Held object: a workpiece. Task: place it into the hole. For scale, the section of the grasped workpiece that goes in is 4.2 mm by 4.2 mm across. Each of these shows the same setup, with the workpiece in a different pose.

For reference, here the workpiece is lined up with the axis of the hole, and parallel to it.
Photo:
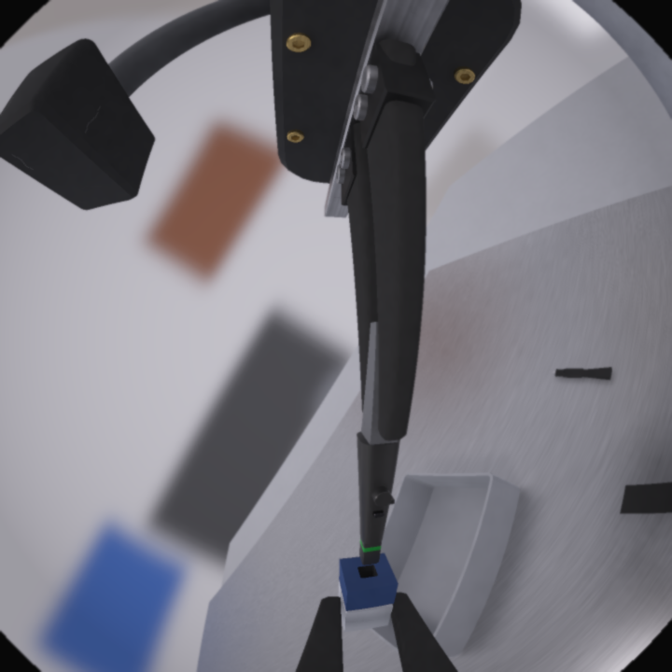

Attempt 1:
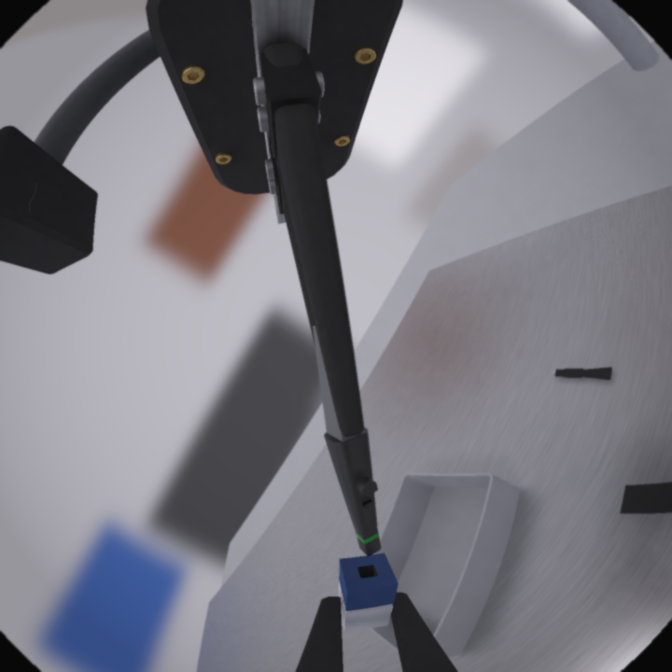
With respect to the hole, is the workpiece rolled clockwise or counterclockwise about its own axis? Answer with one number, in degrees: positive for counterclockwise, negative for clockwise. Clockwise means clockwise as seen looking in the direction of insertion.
18.4
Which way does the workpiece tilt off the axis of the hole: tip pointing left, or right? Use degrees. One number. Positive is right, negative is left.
11.4
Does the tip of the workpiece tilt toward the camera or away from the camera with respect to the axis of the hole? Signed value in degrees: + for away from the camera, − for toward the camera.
3.1
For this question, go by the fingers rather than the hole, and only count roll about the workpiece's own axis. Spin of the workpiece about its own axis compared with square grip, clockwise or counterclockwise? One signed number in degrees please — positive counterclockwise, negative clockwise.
18.4
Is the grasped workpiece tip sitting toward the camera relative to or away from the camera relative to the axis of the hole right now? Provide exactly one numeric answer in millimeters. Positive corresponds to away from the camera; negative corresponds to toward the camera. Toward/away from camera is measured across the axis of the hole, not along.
3
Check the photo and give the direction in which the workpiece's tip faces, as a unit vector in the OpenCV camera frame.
[0.20, 0.98, 0.02]
